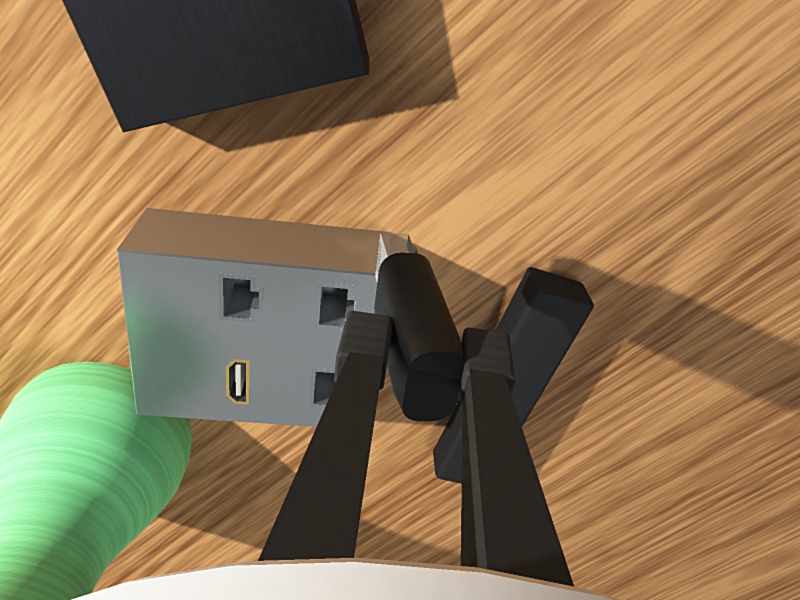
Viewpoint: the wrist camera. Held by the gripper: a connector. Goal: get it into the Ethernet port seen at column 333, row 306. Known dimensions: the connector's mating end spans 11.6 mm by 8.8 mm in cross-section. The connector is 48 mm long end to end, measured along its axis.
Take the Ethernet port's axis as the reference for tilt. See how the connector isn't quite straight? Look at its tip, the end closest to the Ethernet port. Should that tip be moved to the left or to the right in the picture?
Right
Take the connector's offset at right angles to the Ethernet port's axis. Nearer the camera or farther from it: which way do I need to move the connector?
Farther from it.
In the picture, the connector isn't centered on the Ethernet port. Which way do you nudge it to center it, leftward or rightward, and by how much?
Leftward, 13.9 mm
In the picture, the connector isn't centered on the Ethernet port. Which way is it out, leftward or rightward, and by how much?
Rightward, 13.9 mm
